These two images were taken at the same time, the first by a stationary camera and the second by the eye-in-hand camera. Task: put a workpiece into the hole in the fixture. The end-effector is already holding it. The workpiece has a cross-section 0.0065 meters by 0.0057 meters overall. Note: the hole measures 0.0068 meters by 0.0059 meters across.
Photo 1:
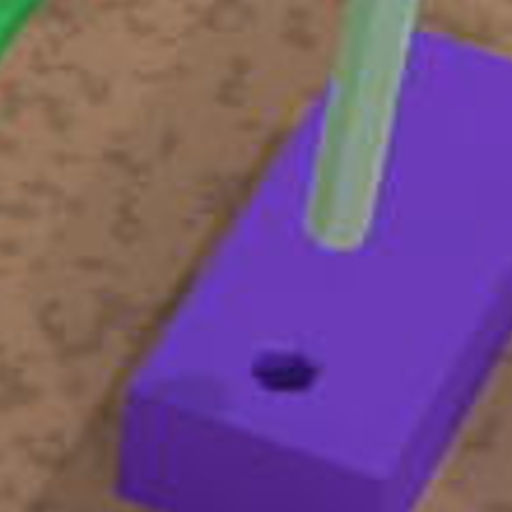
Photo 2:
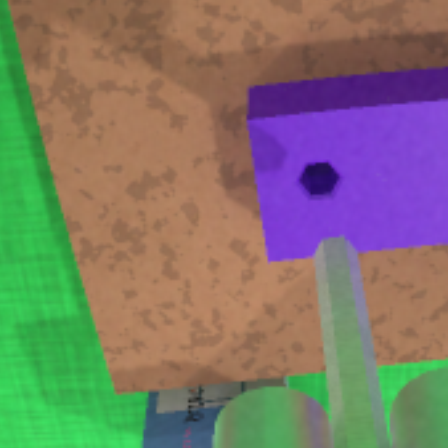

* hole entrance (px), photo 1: [283, 366]
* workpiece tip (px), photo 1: [334, 231]
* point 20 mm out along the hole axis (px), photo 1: [306, 212]
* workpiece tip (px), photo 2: [334, 251]
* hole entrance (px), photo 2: [319, 180]
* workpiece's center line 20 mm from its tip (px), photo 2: [346, 336]
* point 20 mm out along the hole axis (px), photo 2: [327, 243]
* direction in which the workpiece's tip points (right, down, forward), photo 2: [-0.05, -0.68, 0.73]
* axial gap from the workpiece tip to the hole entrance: 18.0 mm
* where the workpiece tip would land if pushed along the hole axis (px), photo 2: [327, 194]
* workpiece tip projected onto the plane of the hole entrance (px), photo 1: [313, 369]
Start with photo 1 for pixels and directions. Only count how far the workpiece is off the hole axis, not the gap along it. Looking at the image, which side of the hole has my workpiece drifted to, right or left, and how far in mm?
Right, 2.9 mm
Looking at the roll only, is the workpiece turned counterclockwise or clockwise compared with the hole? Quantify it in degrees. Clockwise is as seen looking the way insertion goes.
1° counterclockwise
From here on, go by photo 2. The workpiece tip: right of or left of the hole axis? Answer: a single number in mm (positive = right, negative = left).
0.9
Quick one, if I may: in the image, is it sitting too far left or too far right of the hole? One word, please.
right
